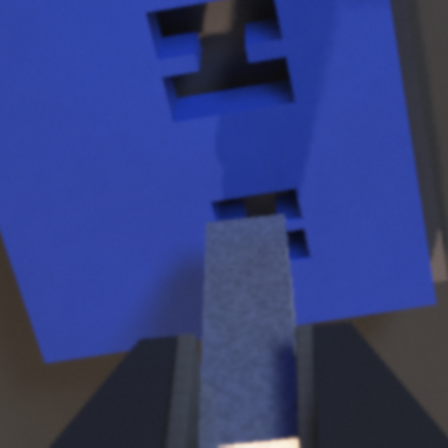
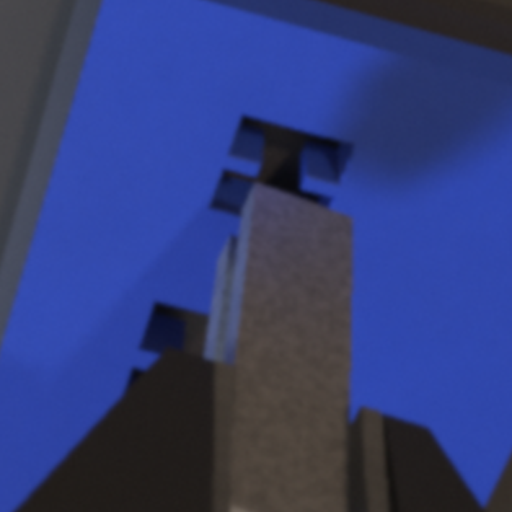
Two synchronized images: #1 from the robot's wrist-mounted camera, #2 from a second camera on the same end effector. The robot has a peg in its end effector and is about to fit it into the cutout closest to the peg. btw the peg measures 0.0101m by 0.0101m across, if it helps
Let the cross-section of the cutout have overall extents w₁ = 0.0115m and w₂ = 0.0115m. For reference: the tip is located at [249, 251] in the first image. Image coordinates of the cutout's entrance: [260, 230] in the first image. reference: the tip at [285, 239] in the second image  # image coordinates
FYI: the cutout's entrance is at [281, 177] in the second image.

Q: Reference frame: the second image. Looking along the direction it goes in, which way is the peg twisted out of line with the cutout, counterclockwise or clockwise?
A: It's twisted 4.5° clockwise out of line.
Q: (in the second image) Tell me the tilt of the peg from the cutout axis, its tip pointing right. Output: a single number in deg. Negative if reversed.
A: 2.2
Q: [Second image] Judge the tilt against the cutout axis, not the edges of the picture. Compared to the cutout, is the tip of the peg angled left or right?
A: Right.
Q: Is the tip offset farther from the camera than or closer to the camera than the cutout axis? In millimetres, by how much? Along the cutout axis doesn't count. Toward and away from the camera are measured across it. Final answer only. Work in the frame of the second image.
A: 2 mm farther
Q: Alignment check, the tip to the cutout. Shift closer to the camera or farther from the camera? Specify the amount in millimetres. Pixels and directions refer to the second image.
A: 2 mm closer
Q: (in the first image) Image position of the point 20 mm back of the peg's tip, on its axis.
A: [252, 356]
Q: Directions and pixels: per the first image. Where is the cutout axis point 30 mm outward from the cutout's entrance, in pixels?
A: [260, 394]
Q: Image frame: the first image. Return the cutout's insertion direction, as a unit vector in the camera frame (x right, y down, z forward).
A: [-0.01, -0.40, 0.92]
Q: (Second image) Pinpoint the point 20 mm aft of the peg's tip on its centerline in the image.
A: [272, 388]
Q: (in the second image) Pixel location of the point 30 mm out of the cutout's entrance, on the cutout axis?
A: [276, 389]
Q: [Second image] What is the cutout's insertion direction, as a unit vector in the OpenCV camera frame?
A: [0.01, -0.42, 0.91]
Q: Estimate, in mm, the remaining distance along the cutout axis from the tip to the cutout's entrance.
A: 7 mm
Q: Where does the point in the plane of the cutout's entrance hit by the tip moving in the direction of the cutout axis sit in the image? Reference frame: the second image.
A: [285, 196]
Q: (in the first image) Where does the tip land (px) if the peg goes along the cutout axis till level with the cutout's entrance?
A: [250, 219]
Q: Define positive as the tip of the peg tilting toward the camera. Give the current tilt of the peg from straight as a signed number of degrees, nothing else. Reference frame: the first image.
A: -2.0
